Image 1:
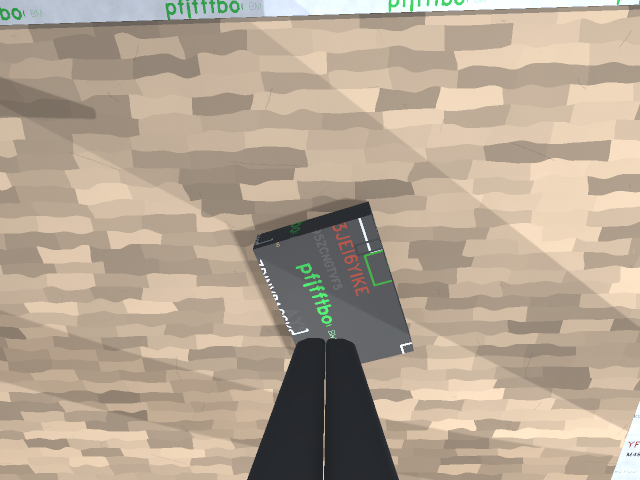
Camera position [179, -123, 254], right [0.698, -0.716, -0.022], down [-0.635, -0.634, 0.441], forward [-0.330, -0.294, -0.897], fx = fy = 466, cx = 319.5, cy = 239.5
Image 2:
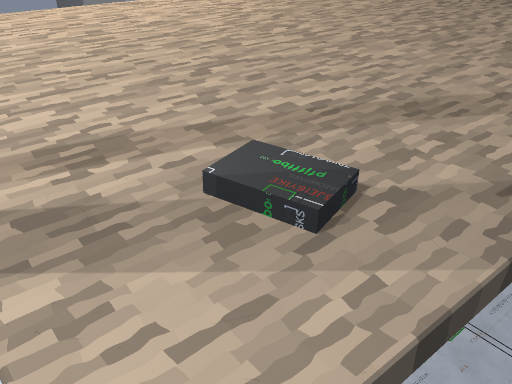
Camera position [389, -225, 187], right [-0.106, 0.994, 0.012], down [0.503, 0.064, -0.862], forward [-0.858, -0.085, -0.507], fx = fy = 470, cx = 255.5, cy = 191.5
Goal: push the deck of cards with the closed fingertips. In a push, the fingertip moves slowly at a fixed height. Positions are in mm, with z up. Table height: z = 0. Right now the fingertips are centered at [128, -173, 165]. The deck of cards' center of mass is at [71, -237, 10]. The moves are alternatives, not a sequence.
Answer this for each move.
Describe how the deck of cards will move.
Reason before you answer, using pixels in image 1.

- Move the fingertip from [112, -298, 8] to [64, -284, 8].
Center of mass: [337, 294]
Path: [452, 311] to [380, 342]
Looking along the push, its line passes 47 mm left of the center of mass.
Pushing on the left turns it clockwise.
Answer: It slides, and turns clockwise by about 20° (seen from above).

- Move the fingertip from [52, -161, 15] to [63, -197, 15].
Center of mass: [337, 294]
Path: [220, 239] to [280, 265]
Looking along the push, its line passes 5 mm left of the center of mass.
Pushing on the left turns it clockwise.
Answer: It slides, and turns clockwise by about 15° (seen from above).

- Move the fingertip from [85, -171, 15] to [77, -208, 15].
Center of mass: [337, 294]
Path: [272, 213] to [310, 263]
The line of the push goes through the center of mass.
That leaves almost no lever to turn it.
Answer: It slides along with almost no turn.

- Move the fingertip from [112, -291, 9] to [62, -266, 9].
Center of mass: [337, 294]
Path: [446, 306] to [358, 328]
Looking along the push, its line passes 30 mm left of the center of mass.
Pushing on the left turns it clockwise.
Answer: It slides, and turns clockwise by about 30° (seen from above).

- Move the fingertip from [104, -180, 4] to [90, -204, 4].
Center of mass: [337, 294]
Path: [307, 193] to [321, 236]
Looking along the push, its line passes 1 mm left of the center of mass.
That leaves almost no lever to turn it.
Answer: It slides along with almost no turn.
